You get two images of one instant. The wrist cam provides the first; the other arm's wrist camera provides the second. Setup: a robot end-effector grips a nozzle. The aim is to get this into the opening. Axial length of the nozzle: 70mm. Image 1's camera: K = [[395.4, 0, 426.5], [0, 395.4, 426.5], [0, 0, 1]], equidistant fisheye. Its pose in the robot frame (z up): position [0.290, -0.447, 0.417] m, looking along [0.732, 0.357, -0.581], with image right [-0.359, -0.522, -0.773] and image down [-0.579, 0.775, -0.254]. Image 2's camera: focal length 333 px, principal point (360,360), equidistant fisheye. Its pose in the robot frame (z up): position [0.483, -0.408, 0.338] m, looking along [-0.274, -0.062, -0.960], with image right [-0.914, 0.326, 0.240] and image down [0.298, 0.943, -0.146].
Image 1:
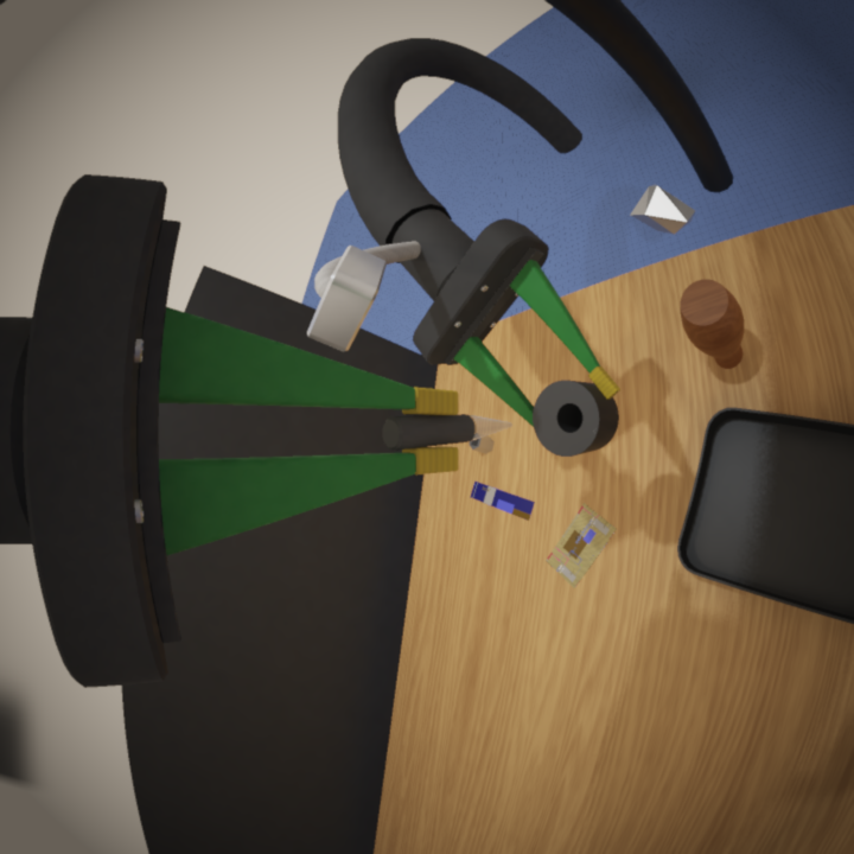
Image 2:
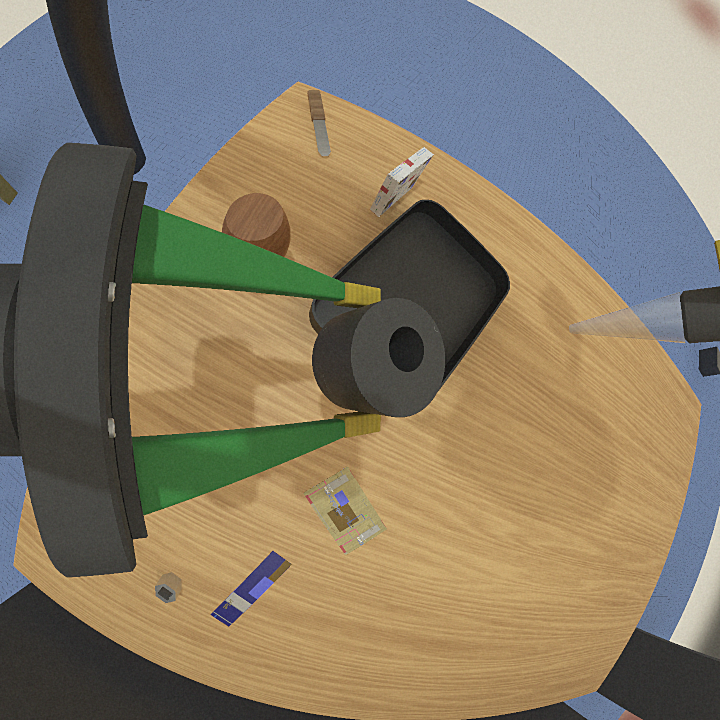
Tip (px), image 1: (510,424)
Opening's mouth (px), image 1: (569,418)
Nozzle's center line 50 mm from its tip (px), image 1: (432,430)
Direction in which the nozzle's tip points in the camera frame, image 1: [0.74, -0.05, 0.67]
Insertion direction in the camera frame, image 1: [0.74, -0.05, 0.67]
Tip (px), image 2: (570,329)
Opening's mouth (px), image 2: (407,349)
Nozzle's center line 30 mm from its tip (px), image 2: (679,317)
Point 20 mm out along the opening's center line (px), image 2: (443,345)
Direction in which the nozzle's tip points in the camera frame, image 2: [-0.52, 0.04, 0.85]
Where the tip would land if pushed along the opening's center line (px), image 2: (411,346)
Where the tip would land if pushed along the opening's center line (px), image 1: (572,420)
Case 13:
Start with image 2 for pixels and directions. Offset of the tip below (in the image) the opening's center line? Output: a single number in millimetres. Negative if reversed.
-0.7
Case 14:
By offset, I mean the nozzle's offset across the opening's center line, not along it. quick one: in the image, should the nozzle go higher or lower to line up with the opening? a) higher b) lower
b
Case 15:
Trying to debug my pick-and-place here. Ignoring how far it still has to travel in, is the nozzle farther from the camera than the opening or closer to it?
Farther
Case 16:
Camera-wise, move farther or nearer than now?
Nearer
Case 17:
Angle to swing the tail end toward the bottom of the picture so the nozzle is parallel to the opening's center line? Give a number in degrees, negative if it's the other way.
0
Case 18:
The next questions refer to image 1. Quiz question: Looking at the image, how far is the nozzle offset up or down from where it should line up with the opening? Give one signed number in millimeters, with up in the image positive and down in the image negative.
-1.4 mm
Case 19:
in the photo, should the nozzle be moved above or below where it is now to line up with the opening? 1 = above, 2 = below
1
